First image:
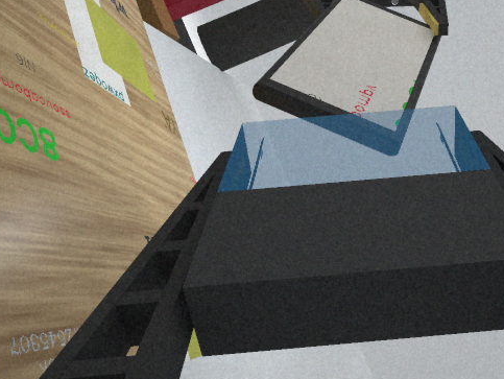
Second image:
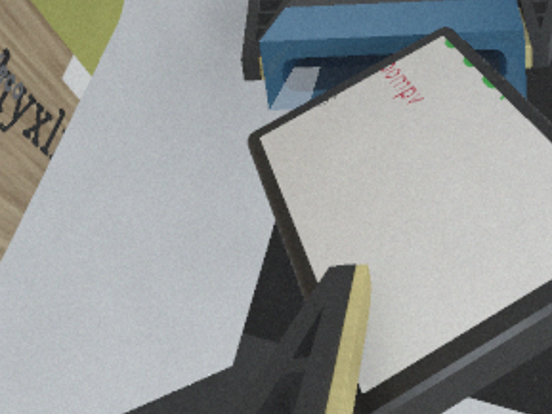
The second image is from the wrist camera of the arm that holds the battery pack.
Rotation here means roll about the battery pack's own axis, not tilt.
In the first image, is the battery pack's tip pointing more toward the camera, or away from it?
toward
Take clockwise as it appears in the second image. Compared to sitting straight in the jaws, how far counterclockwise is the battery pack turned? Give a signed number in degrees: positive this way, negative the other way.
18
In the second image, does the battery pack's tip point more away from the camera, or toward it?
away
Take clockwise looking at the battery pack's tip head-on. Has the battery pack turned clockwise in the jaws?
yes
